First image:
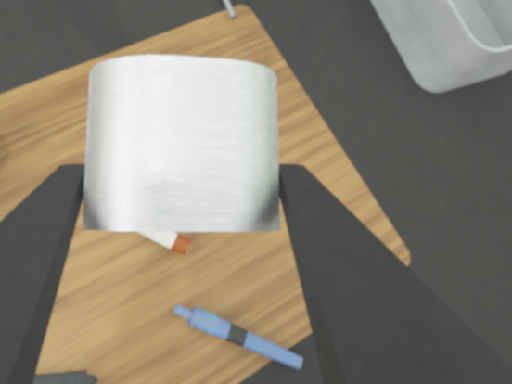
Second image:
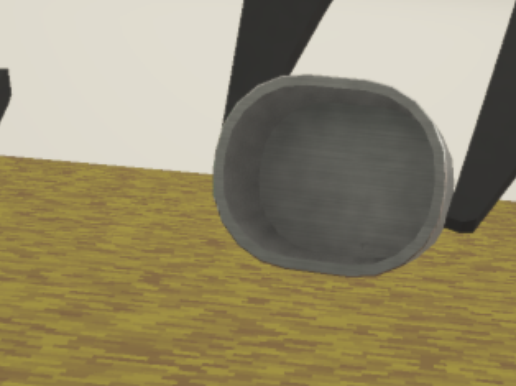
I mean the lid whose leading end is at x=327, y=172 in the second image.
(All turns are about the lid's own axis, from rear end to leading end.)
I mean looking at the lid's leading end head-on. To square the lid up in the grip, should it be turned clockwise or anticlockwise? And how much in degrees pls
clockwise, 13°

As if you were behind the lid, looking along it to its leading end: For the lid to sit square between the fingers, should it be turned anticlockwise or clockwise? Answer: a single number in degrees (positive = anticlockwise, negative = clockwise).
13

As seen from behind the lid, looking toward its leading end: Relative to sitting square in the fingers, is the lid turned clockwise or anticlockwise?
clockwise

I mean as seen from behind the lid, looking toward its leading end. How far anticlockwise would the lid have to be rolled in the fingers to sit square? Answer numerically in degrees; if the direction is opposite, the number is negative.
13
